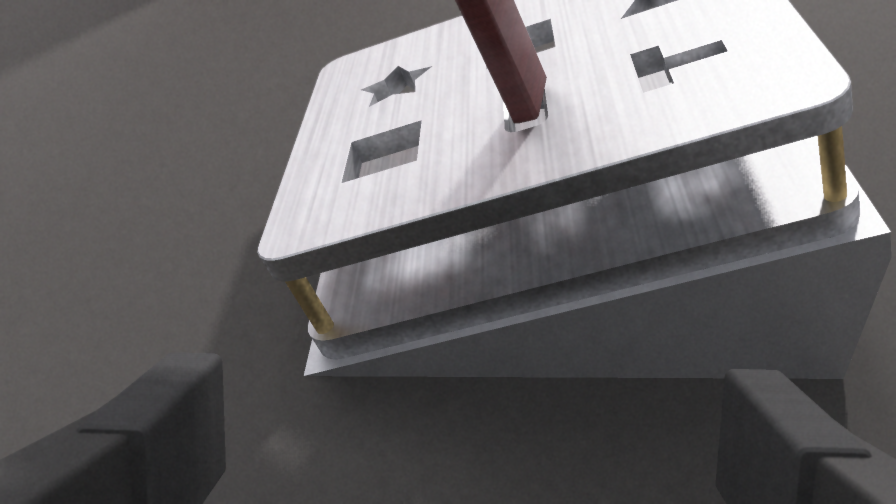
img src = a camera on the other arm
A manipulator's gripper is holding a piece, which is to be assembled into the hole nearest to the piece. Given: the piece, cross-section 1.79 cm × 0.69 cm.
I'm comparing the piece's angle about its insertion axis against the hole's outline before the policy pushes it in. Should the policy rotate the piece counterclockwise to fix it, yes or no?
Yes.
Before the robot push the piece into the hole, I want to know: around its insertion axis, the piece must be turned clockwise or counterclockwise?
Counterclockwise
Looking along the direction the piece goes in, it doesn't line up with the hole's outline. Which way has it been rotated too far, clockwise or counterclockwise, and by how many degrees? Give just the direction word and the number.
clockwise 13
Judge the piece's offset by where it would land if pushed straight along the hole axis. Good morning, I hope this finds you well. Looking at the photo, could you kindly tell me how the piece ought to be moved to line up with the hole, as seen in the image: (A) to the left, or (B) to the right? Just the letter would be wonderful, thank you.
A
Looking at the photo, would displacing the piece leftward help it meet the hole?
Yes
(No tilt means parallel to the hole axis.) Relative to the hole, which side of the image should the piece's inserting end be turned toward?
Left
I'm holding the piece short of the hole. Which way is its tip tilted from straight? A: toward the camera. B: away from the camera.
B
